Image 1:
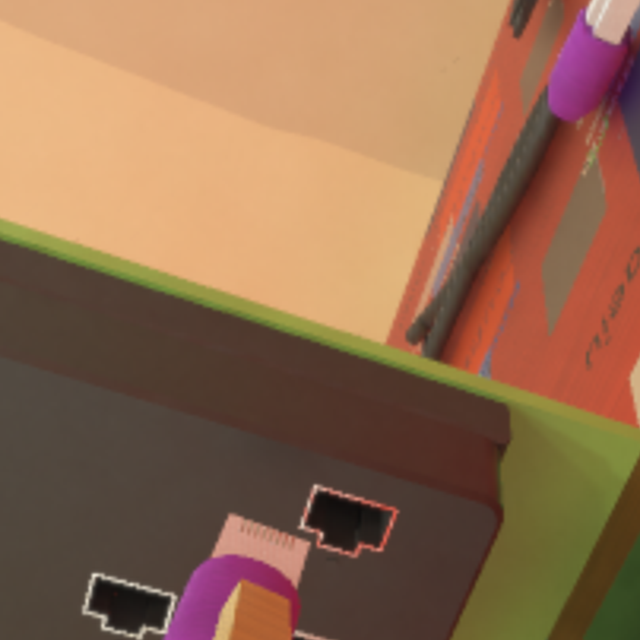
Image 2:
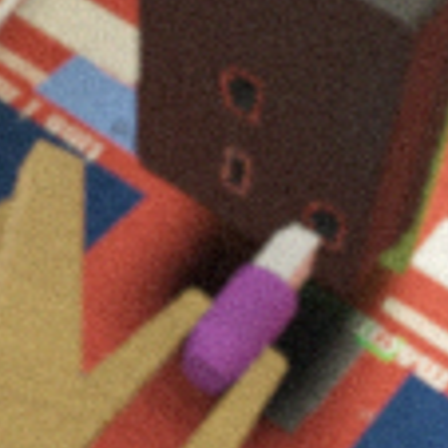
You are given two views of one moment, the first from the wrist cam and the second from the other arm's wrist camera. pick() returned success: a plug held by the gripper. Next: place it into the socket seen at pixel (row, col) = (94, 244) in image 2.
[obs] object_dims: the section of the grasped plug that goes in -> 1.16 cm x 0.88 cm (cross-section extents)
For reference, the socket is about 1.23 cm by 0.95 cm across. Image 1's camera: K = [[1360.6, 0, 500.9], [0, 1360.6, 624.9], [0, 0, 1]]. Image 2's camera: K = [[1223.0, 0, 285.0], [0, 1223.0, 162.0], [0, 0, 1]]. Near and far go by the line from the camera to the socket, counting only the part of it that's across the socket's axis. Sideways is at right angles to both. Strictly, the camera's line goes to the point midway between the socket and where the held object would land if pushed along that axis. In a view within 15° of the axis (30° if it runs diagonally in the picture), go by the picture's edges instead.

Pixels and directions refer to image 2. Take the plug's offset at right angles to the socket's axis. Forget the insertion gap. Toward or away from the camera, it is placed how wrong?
Too far away from the camera
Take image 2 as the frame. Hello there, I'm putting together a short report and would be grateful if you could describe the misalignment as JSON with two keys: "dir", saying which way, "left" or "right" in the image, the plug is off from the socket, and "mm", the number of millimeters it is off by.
{"dir": "right", "mm": 33.0}
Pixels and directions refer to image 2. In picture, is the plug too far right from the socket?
Yes
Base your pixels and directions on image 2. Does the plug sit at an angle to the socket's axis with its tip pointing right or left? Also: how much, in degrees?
Left, 2°
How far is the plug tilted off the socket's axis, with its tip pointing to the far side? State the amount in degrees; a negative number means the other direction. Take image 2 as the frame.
6
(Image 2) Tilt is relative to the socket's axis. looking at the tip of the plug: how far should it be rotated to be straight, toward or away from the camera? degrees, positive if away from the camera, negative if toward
-6°
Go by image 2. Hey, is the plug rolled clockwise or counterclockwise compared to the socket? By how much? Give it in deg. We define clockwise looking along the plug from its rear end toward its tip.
Clockwise, 1°
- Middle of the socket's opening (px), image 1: [129, 603]
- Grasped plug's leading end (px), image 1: [263, 546]
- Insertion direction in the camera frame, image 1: [-0.04, -0.61, 0.79]
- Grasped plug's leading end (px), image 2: [302, 247]
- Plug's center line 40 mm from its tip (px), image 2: [206, 369]
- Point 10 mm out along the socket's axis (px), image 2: [218, 120]
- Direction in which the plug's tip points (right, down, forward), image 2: [0.49, -0.57, 0.66]
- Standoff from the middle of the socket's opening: 17.0 mm
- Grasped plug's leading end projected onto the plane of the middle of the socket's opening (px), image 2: [342, 199]
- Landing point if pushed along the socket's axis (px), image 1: [275, 482]
